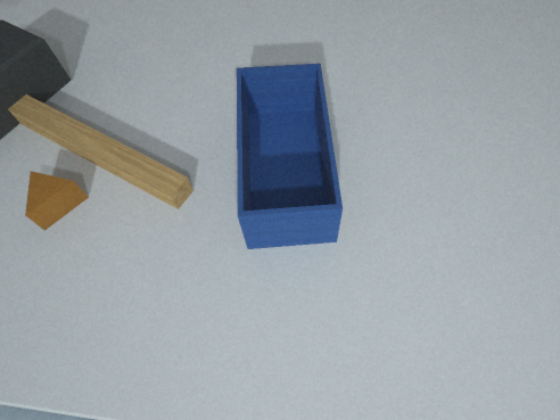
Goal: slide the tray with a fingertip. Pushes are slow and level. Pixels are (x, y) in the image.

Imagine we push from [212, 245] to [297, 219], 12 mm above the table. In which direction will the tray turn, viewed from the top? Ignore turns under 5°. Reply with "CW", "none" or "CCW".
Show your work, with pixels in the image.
In the image, it goes mostly right.
The center of mass is at [285, 157]. Projected to the push's height, it's at [286, 164].
The push's line passes below the center of mass.
Pushing right, below the center of mass, turns it counterclockwise.
Answer: CCW
